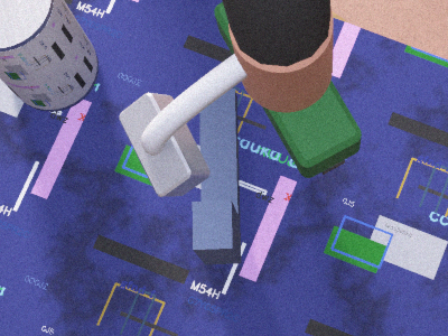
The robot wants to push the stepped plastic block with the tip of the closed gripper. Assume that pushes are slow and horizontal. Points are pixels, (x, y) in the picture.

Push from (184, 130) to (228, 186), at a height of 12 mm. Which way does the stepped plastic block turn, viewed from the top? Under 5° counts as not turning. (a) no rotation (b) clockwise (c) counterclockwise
b
